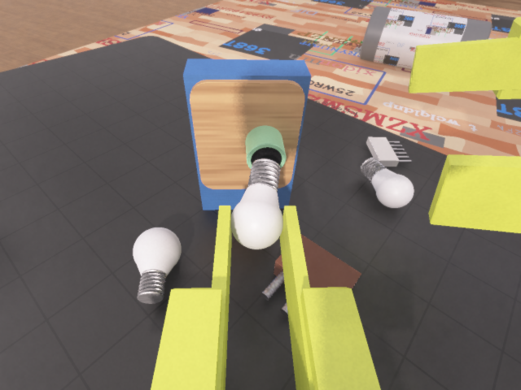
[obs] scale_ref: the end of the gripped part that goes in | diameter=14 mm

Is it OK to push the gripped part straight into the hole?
No. Tilt the gripped part's rear end 14° right and 15° toward the camera, pivoting on its leading end. Move the gripped part 0.5 mm right and 0.8 mm toward the camera. Then slide it straight in.

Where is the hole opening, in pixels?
[266, 159]

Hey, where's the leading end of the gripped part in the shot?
[266, 166]

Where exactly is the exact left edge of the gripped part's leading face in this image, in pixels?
[252, 165]

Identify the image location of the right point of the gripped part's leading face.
[280, 167]

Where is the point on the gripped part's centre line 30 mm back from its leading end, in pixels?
[256, 225]

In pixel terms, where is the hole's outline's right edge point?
[281, 157]

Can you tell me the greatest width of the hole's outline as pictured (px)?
31 px

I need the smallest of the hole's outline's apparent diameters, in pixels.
24 px

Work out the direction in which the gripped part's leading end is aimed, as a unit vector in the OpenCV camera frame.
[0.16, -0.88, 0.46]

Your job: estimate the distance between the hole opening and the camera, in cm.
13.8 cm

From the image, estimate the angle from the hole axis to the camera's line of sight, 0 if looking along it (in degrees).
39°

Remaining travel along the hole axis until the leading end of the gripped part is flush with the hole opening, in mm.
3.9 mm

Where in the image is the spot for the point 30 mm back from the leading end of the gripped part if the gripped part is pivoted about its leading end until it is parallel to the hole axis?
[272, 215]

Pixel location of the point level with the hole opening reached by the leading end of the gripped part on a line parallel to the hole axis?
[265, 161]

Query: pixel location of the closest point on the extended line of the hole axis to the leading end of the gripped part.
[267, 165]

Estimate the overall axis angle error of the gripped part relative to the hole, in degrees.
21°
